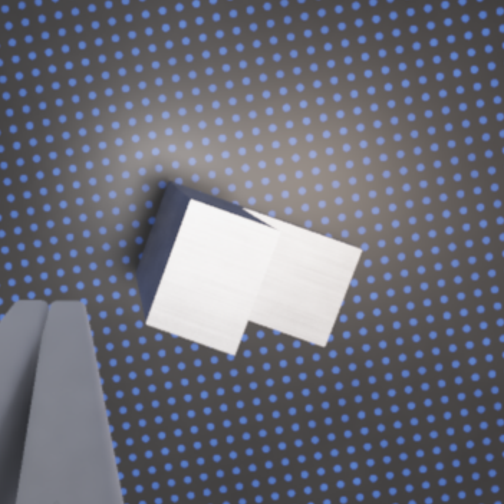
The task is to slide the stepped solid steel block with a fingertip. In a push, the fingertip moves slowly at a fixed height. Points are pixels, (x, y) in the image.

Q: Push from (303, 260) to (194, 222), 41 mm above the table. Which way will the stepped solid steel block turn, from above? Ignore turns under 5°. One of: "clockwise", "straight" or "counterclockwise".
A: counterclockwise

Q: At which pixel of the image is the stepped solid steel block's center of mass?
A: (217, 260)
